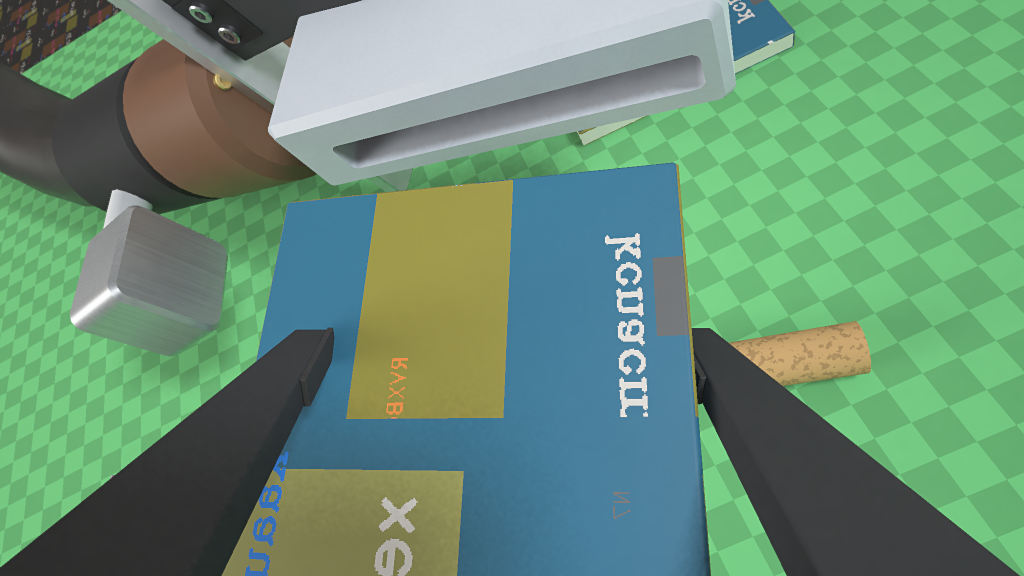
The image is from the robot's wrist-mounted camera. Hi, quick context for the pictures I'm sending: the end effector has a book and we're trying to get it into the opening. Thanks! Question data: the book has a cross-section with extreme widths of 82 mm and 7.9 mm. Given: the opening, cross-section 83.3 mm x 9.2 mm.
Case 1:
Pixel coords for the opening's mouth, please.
[498, 120]

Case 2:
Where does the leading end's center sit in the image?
[472, 192]

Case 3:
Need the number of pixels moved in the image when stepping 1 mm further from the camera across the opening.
3.0

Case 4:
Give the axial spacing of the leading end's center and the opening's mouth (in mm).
16.0 mm

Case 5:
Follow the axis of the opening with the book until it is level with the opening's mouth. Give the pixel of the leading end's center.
[479, 129]

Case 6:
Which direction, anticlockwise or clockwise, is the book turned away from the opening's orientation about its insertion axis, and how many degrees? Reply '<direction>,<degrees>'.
clockwise,11

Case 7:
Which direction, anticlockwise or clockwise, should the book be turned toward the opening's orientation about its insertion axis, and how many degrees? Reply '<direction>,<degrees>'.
anticlockwise,11

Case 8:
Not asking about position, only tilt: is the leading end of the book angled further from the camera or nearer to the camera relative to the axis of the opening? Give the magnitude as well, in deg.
Nearer, 1°

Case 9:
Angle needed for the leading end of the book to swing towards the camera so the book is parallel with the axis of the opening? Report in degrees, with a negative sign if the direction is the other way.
-1

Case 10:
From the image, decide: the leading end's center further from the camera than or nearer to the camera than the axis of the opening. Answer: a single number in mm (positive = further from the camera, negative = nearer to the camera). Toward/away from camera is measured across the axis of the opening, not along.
3.7

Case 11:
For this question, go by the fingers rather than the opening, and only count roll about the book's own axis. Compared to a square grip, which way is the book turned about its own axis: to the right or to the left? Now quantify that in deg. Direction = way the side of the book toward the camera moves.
Left, 15°

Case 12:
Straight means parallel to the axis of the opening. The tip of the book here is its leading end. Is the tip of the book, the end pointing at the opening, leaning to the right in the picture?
No

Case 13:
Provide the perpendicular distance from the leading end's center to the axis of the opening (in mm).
5.4 mm
